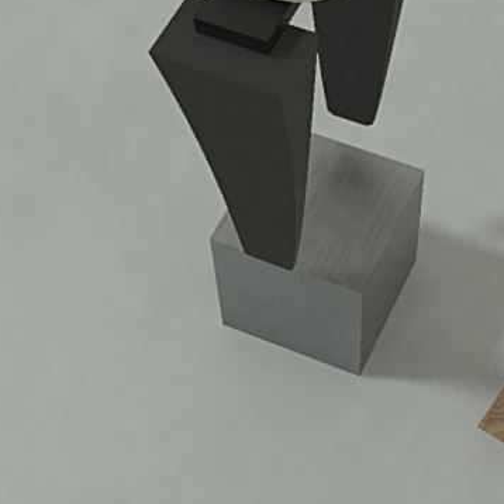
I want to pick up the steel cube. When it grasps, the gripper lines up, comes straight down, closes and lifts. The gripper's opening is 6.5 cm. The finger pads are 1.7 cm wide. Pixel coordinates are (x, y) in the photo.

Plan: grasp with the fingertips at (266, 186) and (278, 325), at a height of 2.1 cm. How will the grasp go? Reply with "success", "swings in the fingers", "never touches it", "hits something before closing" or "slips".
hits something before closing
